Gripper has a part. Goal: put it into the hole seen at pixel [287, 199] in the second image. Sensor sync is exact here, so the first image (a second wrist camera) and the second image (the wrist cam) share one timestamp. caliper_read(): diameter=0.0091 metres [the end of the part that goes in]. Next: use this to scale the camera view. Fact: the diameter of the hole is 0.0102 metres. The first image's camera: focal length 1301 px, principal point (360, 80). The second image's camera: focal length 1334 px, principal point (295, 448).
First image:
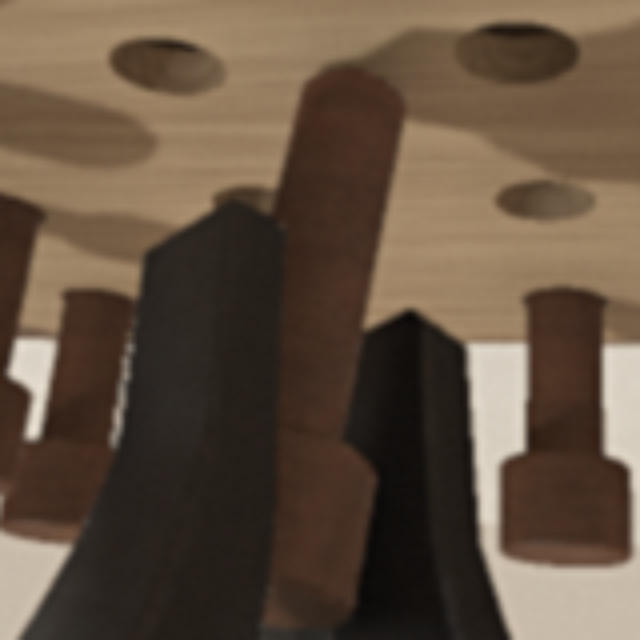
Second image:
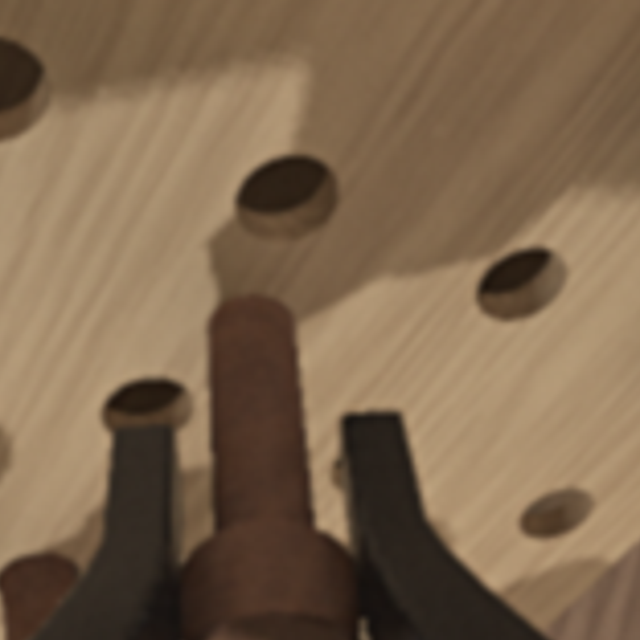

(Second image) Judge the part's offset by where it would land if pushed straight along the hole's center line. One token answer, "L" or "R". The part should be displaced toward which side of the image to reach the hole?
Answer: R
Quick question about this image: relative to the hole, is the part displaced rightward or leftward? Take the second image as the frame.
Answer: It's displaced leftward.
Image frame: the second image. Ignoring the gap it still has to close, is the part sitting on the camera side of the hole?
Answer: No
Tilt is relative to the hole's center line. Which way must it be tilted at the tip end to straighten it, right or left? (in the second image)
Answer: left
